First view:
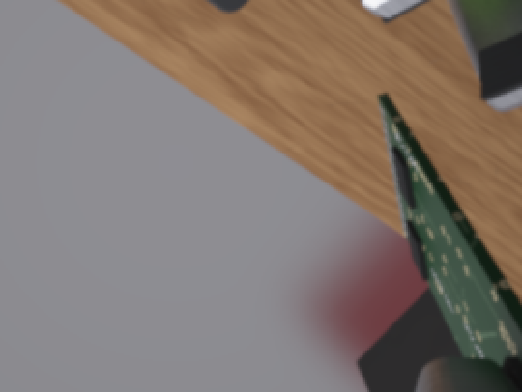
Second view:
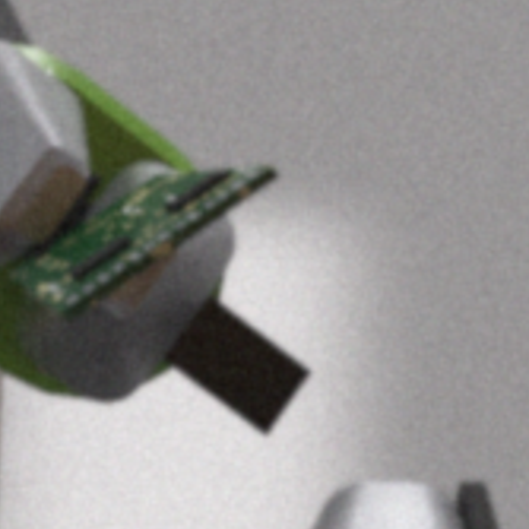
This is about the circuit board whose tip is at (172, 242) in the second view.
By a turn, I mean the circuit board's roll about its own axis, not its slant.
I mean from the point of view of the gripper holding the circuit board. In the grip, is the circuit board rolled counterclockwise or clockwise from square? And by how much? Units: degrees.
19° counterclockwise
